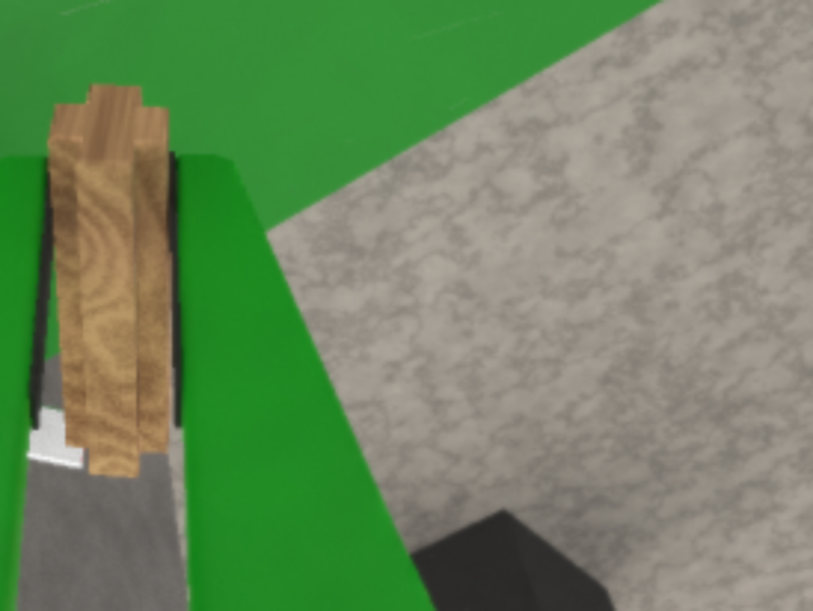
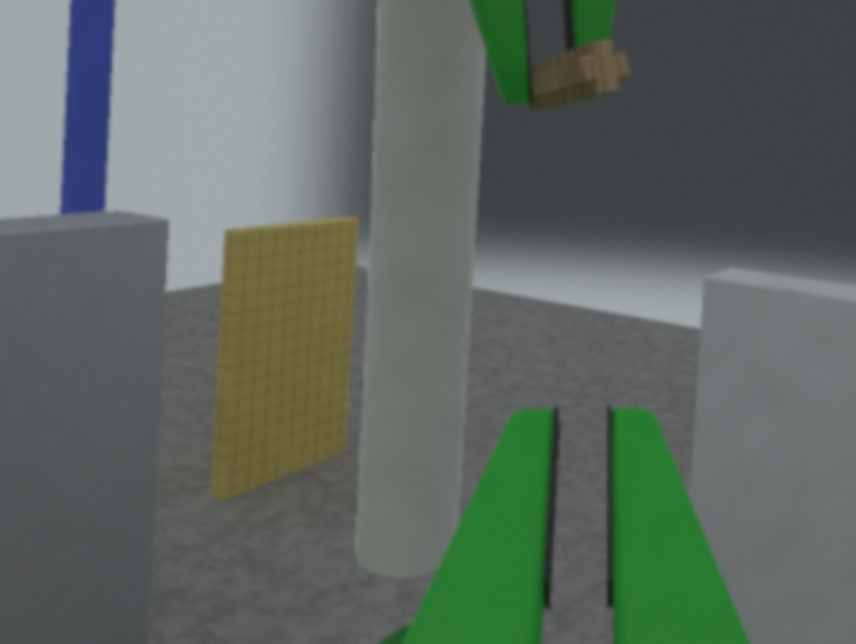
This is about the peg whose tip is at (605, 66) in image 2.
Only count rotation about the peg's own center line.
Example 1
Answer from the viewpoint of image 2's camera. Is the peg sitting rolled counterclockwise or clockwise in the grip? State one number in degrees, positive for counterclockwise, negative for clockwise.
5
